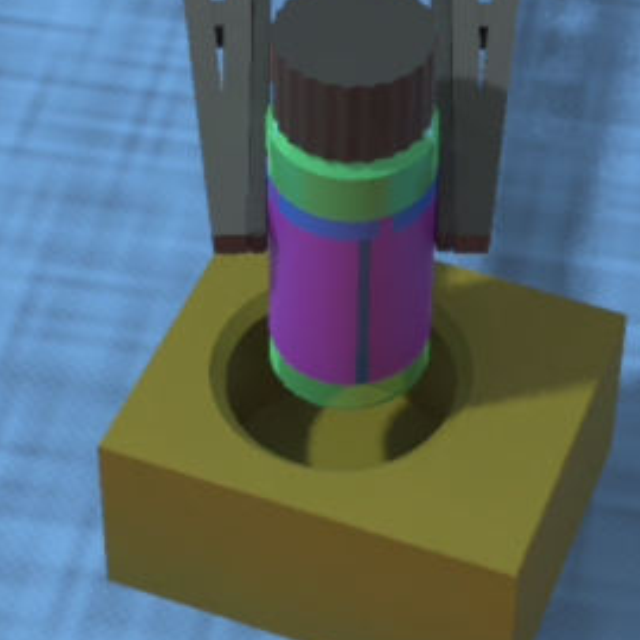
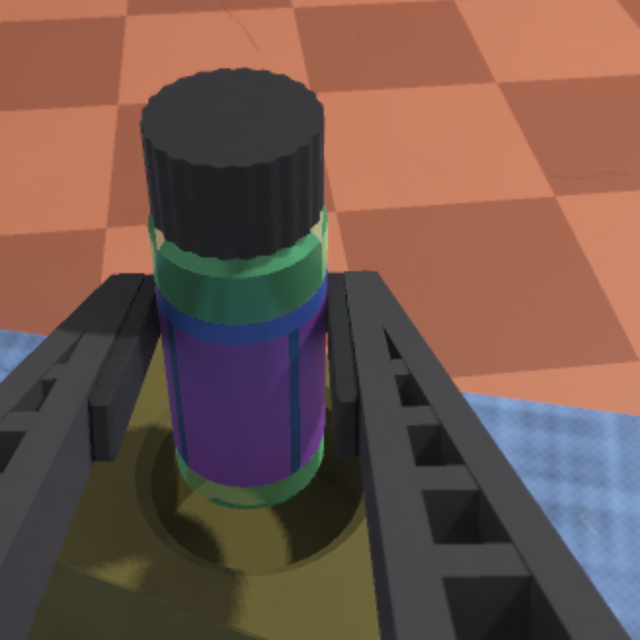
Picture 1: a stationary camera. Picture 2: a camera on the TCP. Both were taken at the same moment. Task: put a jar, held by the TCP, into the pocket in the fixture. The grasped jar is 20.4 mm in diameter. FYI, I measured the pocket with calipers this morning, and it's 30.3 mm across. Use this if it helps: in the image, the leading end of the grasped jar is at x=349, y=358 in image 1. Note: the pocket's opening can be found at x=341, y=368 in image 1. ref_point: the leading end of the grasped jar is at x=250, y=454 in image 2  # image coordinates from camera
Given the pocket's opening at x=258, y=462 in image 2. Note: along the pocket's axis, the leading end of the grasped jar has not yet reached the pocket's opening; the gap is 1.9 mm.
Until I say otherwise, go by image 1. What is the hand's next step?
It's lined up and straight, so slide it straight in.
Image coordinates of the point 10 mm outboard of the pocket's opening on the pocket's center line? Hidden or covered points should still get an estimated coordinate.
x=342, y=315
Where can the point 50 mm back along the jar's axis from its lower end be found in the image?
x=353, y=72
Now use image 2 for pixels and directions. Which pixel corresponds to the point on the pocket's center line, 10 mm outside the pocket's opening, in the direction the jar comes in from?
x=255, y=416
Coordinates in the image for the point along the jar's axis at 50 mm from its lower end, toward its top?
x=235, y=163
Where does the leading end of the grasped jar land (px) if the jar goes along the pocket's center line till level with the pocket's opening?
x=251, y=462
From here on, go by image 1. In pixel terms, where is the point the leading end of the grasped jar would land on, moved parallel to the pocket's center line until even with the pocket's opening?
x=349, y=368
